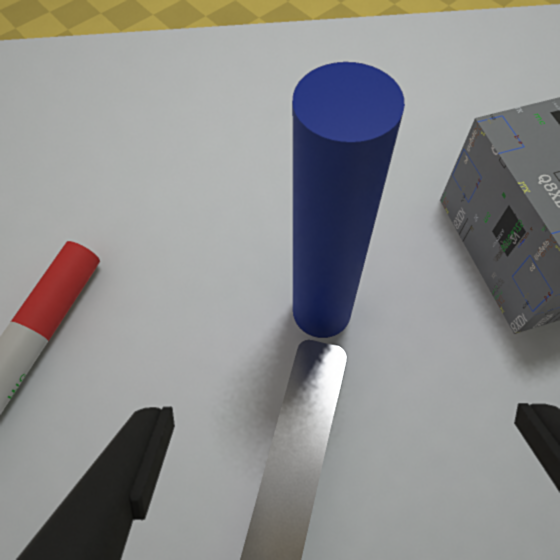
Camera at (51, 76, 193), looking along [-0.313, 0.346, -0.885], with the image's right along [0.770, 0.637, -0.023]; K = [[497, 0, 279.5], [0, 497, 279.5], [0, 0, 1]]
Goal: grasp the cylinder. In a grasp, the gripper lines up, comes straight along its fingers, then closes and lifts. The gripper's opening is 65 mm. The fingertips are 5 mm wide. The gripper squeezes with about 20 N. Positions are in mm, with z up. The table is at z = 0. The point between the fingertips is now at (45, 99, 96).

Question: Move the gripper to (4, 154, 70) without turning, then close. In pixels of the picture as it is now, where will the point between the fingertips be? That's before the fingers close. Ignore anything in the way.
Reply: (334, 205)

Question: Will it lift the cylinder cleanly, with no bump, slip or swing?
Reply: Yes.
